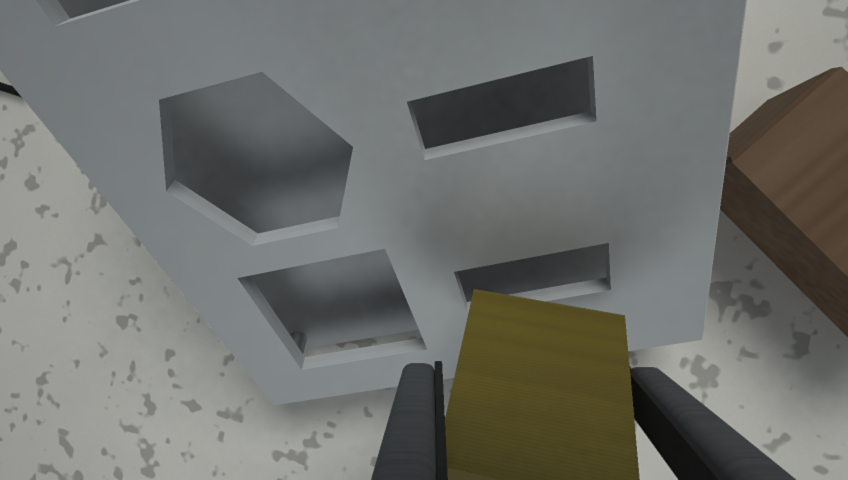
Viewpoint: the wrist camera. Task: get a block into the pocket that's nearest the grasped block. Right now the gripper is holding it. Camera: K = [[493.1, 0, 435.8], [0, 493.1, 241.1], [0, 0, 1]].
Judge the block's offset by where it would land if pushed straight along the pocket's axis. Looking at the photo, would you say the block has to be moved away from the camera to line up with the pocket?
No

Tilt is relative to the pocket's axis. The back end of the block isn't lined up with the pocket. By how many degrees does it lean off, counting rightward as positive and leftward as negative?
-12.4°

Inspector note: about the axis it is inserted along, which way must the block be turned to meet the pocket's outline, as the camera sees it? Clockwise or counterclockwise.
counterclockwise

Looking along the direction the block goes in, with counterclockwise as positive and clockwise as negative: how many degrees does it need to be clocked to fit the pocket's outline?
15.8°
